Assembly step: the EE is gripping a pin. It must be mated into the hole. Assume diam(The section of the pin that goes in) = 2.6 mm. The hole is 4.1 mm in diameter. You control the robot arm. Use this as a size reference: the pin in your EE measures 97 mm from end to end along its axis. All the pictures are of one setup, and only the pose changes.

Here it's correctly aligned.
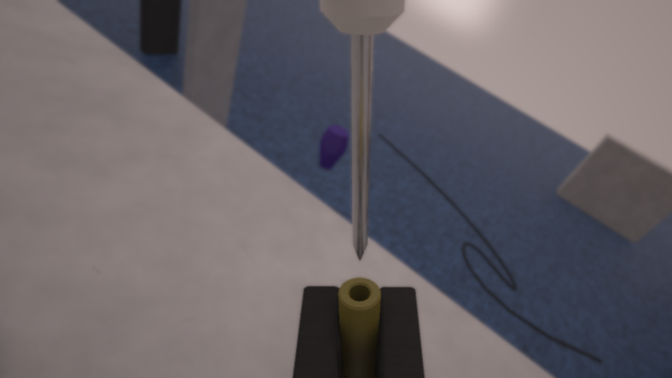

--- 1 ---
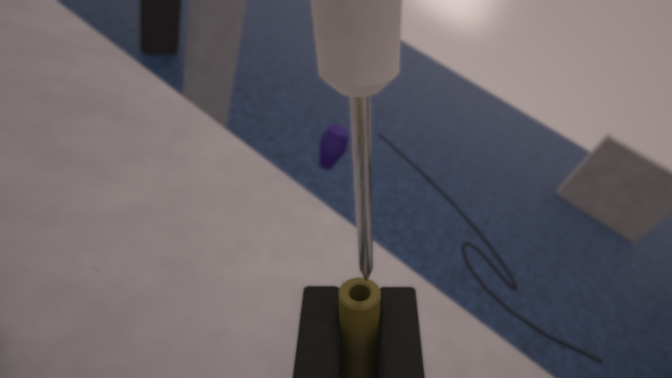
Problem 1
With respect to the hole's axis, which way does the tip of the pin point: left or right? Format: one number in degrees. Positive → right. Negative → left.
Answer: 2
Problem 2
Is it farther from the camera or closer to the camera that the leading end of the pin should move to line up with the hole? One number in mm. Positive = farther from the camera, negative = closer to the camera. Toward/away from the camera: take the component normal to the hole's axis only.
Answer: -0.3
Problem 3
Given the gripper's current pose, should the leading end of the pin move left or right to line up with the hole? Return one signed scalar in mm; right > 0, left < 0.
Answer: -1.3

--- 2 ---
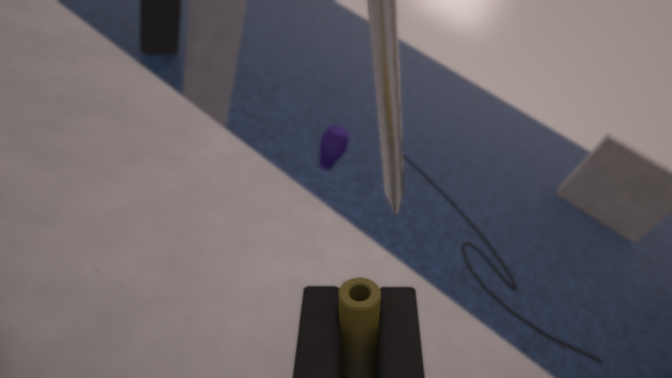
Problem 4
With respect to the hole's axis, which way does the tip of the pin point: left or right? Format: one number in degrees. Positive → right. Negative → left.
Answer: 7
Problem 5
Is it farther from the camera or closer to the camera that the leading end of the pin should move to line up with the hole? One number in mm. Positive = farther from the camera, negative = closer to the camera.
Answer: 6.2
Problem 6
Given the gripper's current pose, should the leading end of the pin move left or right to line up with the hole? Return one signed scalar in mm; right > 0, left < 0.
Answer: -5.3

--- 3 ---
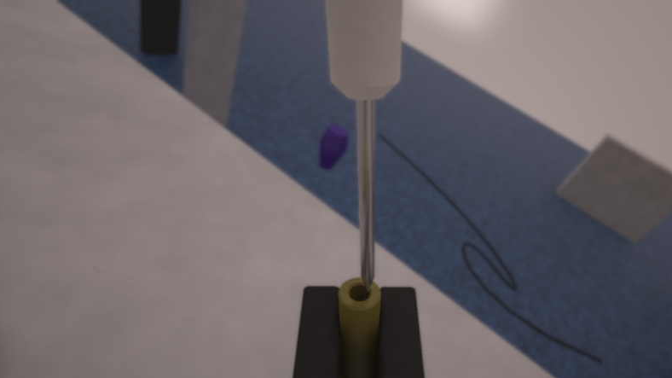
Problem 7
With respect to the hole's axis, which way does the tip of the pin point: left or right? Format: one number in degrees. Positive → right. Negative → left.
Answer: 2
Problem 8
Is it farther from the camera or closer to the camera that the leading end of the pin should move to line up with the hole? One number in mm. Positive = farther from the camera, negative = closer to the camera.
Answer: -0.1
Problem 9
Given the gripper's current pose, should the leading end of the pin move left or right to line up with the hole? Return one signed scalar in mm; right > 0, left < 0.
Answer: -1.6

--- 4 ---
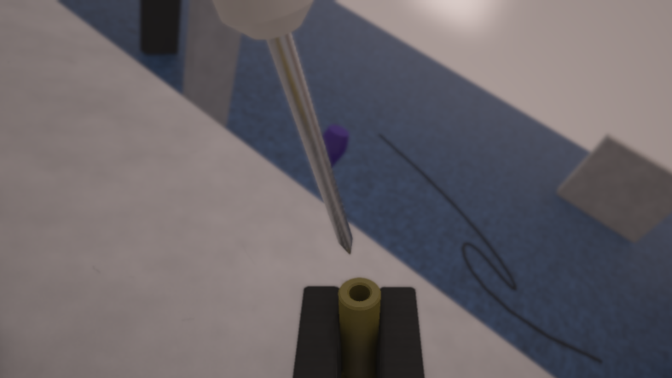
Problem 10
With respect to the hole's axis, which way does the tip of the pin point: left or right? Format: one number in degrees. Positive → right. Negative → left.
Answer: 11
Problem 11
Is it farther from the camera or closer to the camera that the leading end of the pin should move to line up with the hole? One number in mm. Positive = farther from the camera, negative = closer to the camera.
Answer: 0.8
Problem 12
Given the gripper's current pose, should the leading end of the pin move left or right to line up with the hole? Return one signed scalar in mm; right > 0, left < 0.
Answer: 1.7

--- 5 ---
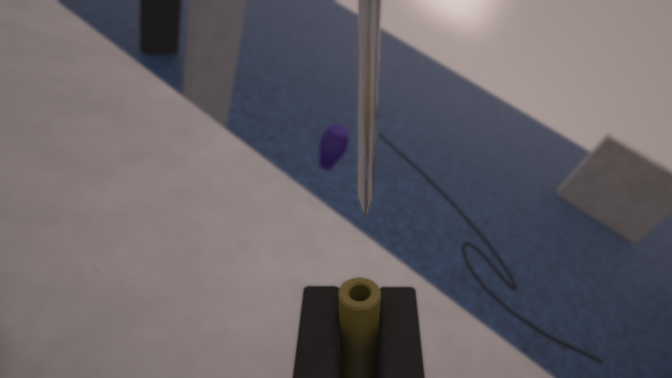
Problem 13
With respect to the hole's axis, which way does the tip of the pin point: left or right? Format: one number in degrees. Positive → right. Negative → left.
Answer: 0
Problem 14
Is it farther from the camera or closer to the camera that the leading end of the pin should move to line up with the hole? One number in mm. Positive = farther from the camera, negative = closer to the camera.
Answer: -2.8
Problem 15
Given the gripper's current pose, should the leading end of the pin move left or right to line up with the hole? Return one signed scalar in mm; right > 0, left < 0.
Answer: -0.9

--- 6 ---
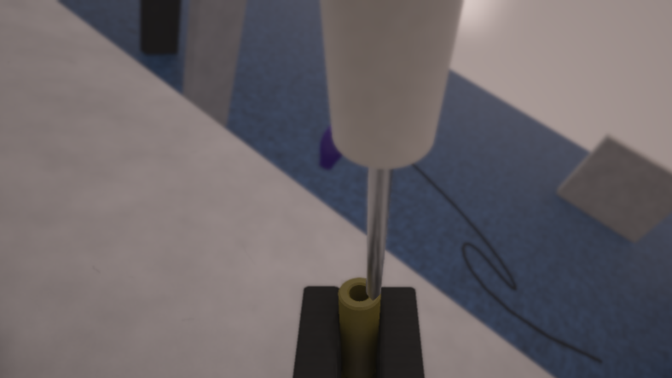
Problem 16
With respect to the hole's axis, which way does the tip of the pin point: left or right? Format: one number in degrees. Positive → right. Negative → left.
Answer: 0
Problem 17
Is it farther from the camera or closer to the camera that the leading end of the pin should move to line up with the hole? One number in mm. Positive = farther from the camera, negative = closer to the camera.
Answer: 4.0
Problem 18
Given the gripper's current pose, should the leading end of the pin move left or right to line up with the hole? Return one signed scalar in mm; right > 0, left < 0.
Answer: -2.5

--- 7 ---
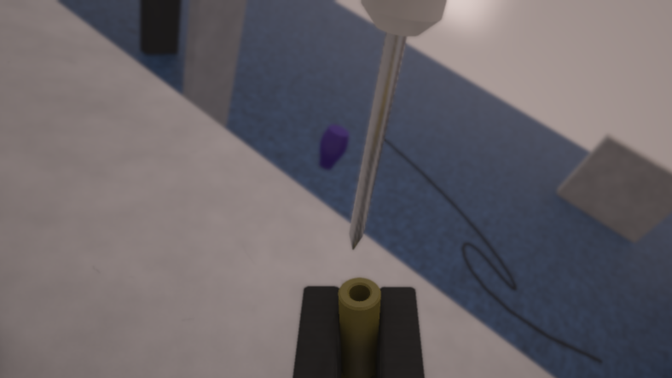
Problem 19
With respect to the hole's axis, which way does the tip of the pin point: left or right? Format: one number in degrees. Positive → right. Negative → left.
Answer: -8
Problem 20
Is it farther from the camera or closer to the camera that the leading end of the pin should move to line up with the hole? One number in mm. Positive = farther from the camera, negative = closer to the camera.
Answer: -2.3
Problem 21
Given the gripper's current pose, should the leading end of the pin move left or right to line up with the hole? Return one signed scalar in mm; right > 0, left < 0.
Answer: 1.2
